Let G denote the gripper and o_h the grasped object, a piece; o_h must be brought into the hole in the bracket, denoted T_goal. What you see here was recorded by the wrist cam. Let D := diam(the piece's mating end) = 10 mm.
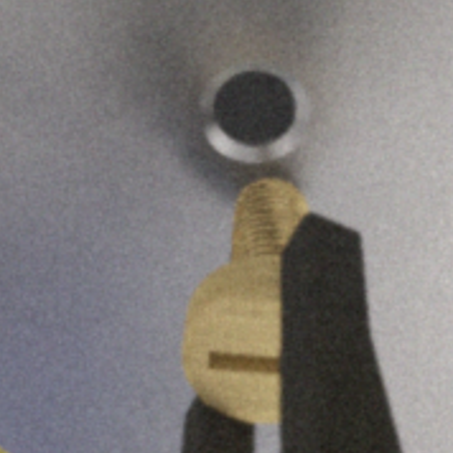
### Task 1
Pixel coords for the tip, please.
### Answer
(271, 209)
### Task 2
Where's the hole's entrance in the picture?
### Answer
(254, 113)
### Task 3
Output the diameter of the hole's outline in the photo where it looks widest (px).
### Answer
84 px
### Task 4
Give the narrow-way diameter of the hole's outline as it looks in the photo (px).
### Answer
76 px
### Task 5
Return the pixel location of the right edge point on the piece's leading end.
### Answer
(307, 209)
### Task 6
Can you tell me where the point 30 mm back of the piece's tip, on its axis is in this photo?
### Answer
(268, 351)
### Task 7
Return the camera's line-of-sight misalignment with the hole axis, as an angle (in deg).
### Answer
26.5 deg
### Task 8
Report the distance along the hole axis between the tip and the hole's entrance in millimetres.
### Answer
1.7 mm
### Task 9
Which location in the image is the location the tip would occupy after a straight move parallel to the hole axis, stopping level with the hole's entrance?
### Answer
(271, 203)
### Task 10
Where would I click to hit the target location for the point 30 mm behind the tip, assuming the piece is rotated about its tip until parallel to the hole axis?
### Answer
(273, 351)
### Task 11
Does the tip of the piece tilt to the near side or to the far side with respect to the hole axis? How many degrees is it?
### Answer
near side, 0.1 deg
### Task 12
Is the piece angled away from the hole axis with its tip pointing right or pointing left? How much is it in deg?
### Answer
right, 1.2 deg
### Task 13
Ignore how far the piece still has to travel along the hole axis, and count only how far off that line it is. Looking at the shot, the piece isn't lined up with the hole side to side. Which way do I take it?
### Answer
Left
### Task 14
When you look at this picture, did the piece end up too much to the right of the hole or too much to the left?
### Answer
right
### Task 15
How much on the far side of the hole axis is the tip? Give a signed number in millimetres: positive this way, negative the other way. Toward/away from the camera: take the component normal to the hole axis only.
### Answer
+13.1
